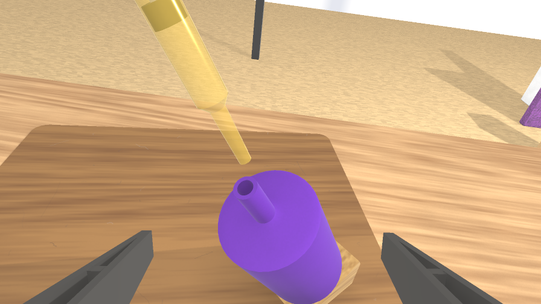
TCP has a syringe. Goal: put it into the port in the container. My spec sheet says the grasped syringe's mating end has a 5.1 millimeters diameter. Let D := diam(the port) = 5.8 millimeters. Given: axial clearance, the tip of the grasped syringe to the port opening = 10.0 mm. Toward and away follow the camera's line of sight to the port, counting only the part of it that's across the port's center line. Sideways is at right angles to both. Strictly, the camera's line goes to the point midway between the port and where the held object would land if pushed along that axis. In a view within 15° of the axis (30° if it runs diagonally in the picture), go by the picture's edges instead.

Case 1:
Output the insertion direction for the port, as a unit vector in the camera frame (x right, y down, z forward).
[0.29, 0.55, 0.78]
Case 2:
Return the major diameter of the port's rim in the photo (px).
17
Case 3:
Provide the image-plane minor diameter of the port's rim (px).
14
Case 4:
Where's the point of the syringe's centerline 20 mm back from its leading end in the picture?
[216, 107]
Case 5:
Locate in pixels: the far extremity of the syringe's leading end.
[243, 157]
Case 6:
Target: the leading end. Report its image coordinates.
[245, 160]
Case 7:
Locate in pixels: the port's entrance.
[245, 187]
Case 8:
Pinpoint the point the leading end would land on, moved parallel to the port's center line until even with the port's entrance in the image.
[255, 175]
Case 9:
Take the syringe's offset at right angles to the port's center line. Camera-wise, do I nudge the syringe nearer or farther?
nearer
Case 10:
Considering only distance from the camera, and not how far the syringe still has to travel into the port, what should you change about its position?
Move it closer to the camera
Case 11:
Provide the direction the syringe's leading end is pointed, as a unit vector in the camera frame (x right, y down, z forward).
[0.37, 0.77, 0.53]
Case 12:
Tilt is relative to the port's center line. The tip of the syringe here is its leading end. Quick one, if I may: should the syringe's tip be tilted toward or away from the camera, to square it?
Away
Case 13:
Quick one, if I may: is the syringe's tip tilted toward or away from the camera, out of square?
Toward
